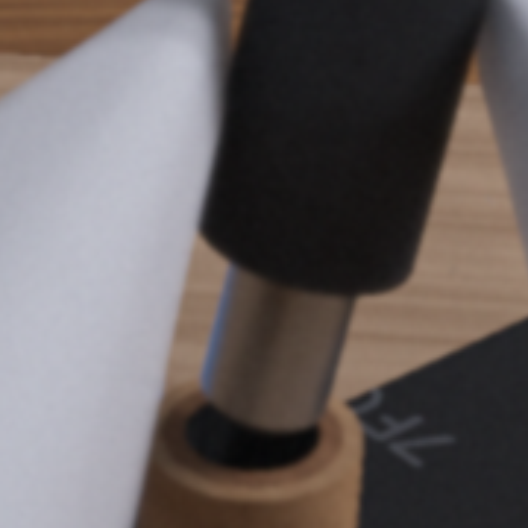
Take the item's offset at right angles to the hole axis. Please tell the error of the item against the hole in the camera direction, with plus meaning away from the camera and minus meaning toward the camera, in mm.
-0.6 mm
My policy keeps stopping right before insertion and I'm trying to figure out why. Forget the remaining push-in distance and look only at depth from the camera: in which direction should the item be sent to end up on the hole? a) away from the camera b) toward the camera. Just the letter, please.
a
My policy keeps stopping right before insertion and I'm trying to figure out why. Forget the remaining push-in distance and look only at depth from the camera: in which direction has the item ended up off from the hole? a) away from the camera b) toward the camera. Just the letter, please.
b
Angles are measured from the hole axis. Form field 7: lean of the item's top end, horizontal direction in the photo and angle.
Right, 10°
